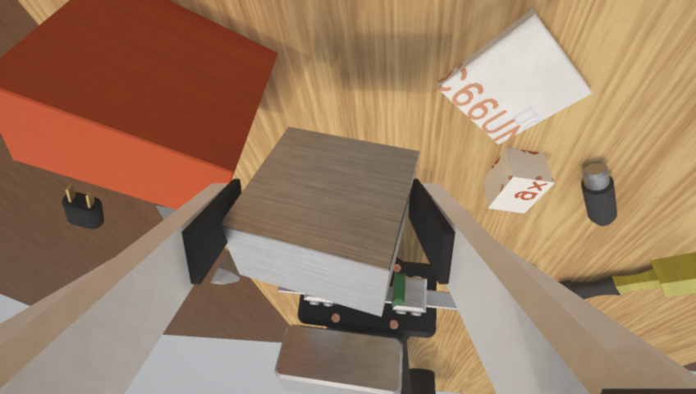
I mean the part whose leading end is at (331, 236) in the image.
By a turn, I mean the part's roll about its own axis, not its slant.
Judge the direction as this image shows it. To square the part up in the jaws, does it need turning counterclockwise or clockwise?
counterclockwise
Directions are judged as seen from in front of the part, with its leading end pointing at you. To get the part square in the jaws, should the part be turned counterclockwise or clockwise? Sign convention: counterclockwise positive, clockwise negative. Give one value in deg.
-18
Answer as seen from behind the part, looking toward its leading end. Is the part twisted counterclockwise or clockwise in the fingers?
clockwise
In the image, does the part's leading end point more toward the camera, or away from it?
away
